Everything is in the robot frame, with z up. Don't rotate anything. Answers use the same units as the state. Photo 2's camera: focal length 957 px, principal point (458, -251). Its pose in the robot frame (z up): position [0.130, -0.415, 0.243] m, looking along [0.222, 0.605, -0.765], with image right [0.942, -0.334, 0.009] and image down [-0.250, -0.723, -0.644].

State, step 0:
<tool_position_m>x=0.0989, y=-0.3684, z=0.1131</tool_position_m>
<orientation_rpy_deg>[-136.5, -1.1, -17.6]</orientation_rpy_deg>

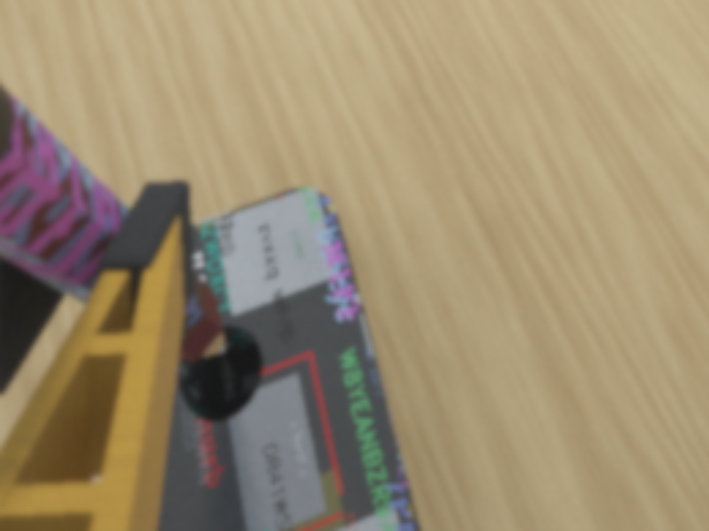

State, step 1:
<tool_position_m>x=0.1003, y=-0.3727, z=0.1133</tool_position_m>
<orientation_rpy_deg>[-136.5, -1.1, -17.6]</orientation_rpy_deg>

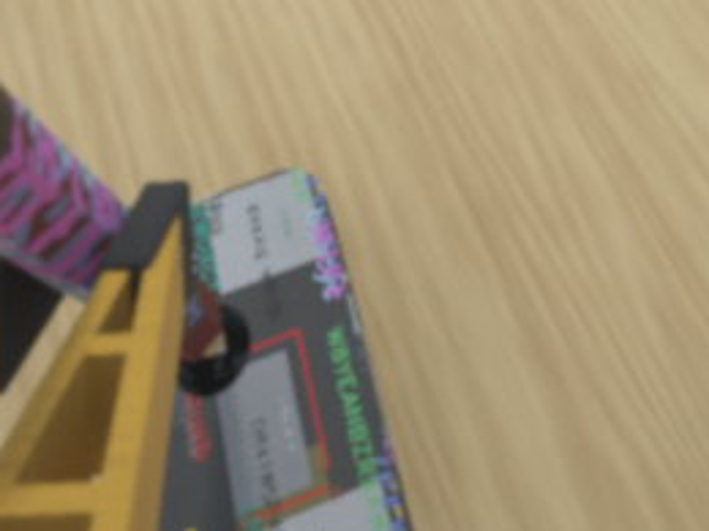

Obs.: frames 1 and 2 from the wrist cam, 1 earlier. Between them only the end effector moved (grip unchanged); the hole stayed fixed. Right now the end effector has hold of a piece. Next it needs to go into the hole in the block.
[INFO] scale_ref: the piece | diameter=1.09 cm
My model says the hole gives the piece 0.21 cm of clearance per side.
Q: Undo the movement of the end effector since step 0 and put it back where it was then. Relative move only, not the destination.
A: x=-0.0014, y=0.0043, z=-0.0002
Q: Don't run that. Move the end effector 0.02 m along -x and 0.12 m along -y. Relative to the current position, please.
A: x=-0.0200, y=-0.1200, z=0.0000
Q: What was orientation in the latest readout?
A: [-136.5, -1.1, -17.6]
